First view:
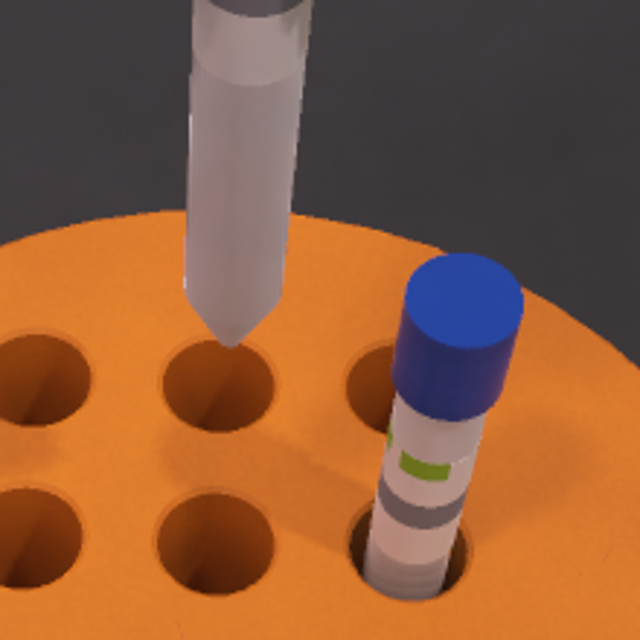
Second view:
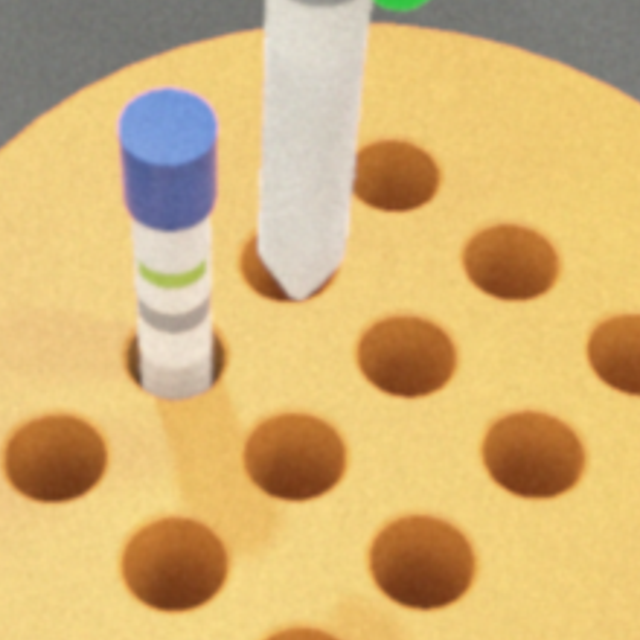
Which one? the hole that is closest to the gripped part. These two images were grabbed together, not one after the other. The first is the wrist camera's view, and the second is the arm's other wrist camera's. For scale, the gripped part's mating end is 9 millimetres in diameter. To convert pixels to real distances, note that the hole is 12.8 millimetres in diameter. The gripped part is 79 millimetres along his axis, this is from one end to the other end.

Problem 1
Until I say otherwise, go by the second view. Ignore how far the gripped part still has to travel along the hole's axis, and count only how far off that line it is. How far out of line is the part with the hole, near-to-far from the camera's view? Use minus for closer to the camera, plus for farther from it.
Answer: -0.9 mm
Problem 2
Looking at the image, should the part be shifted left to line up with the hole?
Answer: No
